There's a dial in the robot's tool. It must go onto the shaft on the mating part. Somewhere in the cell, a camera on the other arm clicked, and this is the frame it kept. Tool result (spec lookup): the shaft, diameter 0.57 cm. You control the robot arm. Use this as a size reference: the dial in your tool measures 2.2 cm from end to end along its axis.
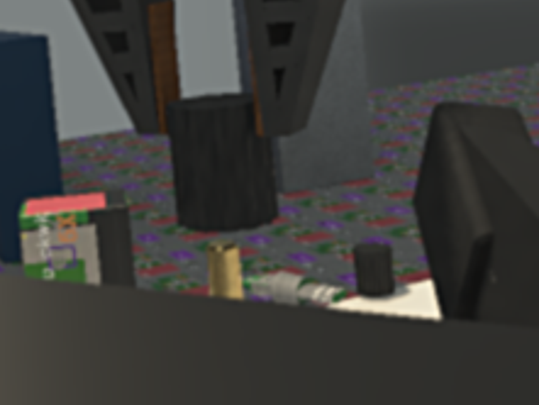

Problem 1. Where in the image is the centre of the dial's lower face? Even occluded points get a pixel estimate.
(228, 219)

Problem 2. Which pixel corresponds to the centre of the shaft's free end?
(221, 243)

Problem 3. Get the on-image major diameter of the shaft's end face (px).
25 px

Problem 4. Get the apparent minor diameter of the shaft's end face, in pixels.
7 px

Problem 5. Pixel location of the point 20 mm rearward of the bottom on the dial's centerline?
(217, 108)

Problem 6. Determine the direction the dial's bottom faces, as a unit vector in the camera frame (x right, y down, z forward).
[0.10, 0.99, 0.03]

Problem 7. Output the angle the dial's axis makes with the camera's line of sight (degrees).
76°

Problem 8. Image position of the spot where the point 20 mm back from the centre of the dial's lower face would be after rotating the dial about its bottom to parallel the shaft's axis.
(217, 108)

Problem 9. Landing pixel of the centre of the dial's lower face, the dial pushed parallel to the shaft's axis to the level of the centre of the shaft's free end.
(230, 240)

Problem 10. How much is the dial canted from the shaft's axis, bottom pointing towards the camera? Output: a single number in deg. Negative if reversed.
0

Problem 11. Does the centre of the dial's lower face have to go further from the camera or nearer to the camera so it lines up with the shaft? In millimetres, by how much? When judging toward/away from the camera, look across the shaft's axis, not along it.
nearer, 1.4 mm

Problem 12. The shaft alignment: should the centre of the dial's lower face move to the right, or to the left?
left

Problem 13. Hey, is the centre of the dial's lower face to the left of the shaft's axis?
no

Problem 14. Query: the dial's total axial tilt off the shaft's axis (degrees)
0°
